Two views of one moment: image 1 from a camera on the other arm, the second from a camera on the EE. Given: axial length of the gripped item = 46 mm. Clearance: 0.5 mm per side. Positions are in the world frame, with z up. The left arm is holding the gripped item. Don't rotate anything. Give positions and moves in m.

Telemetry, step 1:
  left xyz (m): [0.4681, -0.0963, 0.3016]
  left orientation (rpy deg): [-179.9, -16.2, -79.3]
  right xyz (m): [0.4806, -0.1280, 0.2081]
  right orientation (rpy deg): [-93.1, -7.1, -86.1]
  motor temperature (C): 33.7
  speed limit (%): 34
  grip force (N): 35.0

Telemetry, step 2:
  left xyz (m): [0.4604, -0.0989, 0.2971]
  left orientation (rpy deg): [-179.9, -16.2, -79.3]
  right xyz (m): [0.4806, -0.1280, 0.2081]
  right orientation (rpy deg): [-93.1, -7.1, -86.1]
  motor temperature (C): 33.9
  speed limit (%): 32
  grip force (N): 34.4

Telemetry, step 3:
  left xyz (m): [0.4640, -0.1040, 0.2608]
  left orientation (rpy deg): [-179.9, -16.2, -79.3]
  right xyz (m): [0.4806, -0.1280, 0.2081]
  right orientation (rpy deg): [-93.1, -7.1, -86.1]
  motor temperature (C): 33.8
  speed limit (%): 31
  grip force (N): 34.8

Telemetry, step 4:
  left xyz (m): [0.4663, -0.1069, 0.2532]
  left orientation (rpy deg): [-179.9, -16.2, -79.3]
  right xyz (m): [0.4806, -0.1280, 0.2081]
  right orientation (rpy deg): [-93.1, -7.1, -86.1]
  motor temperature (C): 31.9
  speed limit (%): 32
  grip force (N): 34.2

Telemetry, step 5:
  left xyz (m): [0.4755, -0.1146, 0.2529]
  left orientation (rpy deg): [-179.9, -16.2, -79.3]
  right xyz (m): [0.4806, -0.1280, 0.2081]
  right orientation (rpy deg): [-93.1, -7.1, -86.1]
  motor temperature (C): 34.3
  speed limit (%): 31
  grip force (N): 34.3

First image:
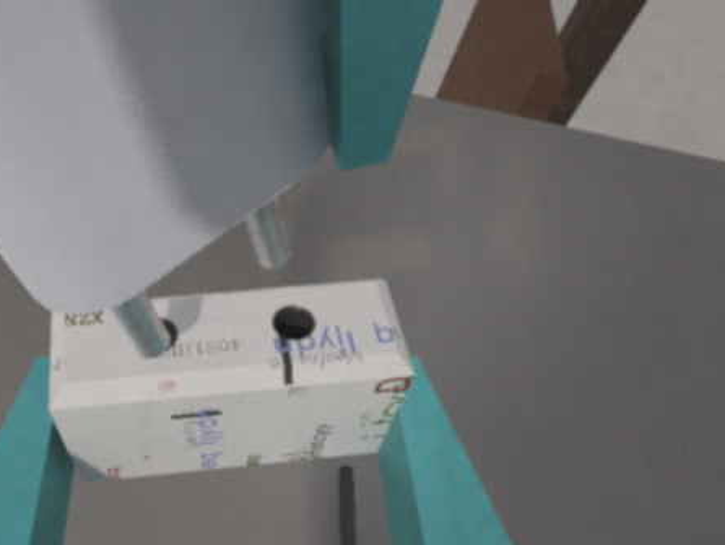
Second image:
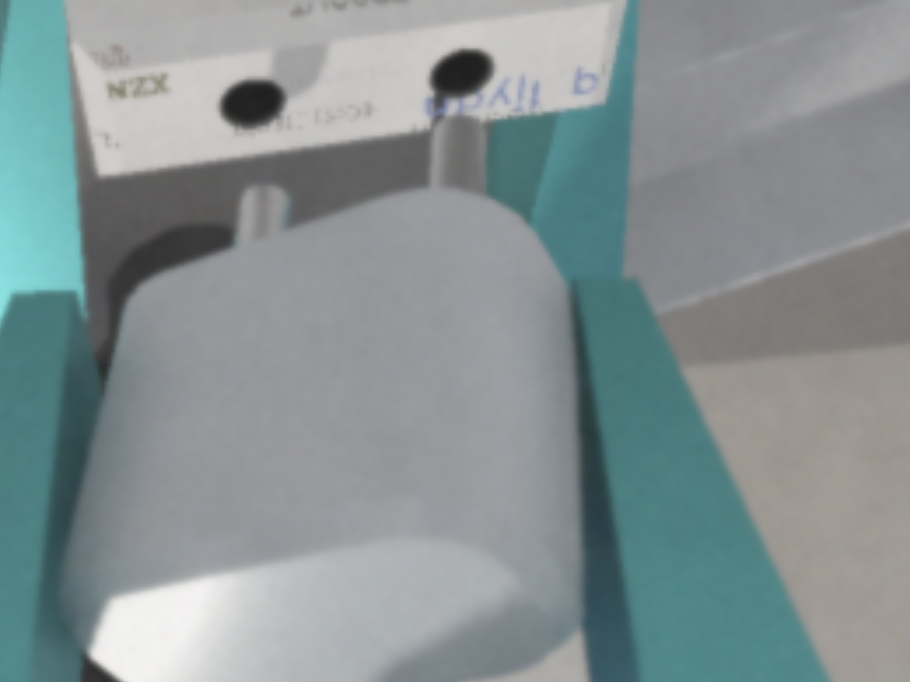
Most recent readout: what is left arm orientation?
[-179.9, -16.2, -79.3]

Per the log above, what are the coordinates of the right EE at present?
[0.4806, -0.1280, 0.2081]

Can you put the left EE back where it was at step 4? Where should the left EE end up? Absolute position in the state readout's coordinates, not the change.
[0.4663, -0.1069, 0.2532]

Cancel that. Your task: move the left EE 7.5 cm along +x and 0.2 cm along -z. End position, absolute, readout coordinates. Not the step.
[0.5505, -0.1146, 0.2509]
